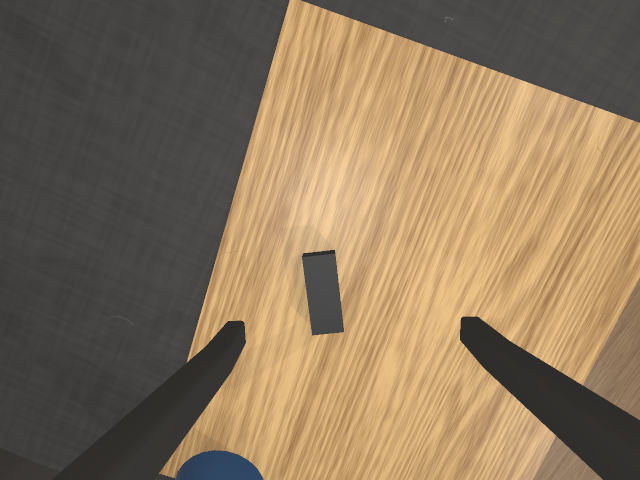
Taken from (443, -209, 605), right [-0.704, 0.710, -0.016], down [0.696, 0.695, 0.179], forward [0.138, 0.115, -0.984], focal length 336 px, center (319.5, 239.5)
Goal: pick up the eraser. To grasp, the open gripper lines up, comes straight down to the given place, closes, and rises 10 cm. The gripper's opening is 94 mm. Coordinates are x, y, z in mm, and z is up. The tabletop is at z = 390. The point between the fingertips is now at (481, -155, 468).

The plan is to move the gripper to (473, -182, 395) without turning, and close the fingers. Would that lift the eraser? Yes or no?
No

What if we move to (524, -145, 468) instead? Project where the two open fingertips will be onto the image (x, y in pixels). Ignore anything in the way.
(198, 408) and (402, 405)

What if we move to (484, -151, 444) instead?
(258, 319) and (443, 316)
